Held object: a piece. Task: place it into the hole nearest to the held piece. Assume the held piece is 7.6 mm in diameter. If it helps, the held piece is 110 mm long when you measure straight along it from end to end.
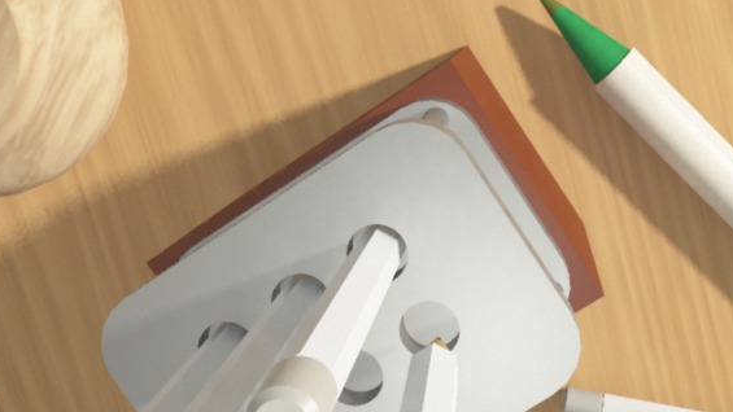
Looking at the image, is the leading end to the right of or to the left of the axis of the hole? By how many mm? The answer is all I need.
1.8 mm right

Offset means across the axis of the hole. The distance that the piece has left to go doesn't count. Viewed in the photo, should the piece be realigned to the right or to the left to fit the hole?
Left

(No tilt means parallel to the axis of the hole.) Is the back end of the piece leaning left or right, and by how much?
Right, 2°
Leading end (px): [438, 339]
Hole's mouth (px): [429, 330]
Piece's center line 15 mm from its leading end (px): [434, 370]
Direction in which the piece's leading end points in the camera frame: [0.03, -0.20, 0.98]
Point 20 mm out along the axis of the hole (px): [418, 371]
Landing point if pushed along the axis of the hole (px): [440, 330]
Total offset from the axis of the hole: 1.8 mm
